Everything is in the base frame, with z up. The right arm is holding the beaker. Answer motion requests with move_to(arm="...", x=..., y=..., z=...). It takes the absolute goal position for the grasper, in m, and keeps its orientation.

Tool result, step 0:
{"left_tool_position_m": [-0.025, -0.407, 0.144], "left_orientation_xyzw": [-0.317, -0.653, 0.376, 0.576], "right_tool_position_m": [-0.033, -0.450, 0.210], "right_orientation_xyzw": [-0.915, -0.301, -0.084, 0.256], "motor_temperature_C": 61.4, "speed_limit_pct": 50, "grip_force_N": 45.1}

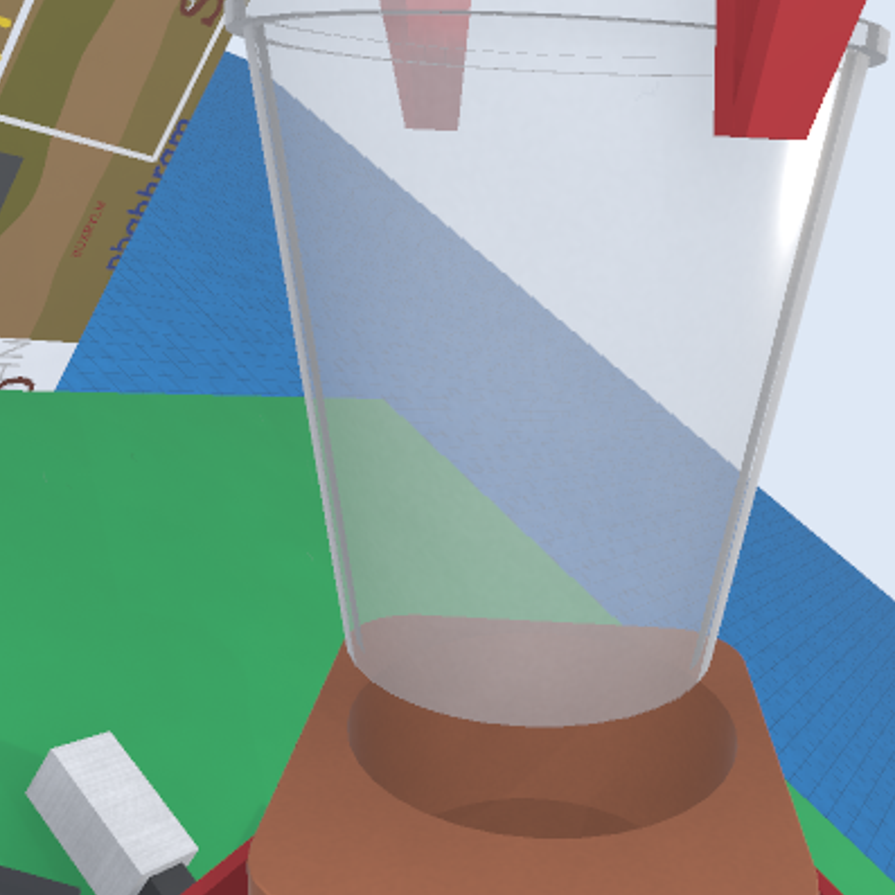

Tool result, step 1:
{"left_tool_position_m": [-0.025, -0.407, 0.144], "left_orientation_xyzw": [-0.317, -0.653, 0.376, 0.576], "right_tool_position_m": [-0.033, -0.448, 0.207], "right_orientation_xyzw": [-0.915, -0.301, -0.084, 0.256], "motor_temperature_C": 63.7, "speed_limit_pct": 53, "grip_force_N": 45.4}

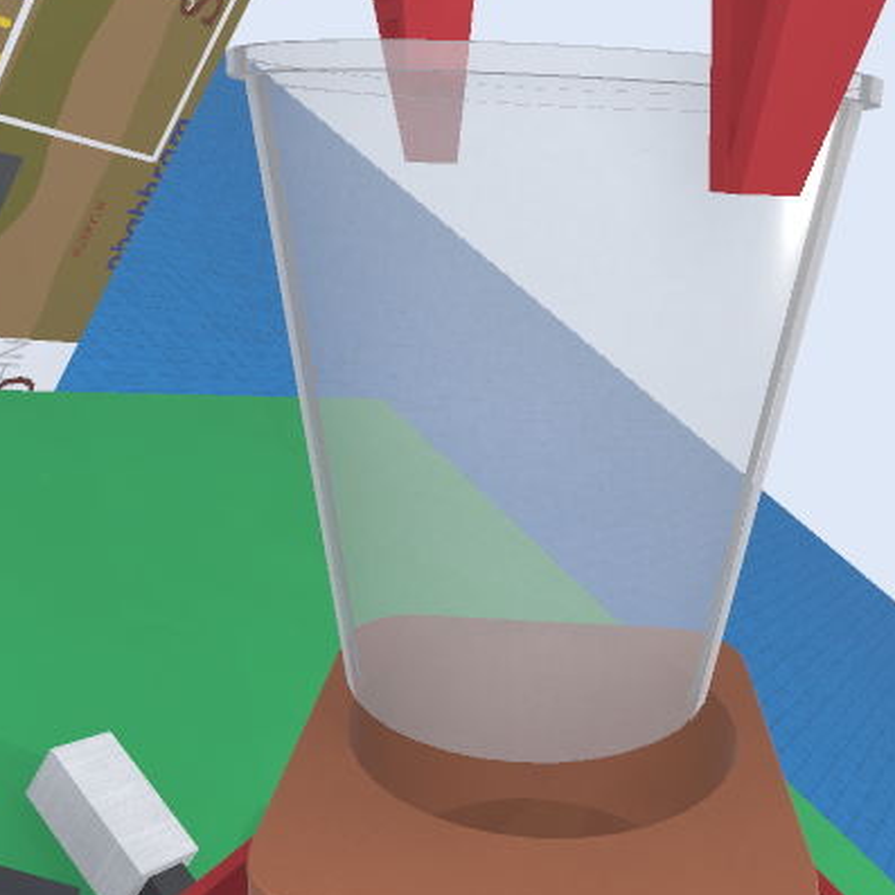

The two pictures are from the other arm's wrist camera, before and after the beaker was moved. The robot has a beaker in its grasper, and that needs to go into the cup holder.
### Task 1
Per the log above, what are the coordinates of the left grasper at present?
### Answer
[-0.025, -0.407, 0.144]
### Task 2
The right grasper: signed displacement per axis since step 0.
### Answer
[0.000, 0.002, -0.003]
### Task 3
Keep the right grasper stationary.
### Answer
move_to(arm="right", x=-0.033, y=-0.448, z=0.207)
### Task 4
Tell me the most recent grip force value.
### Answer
45.4 N
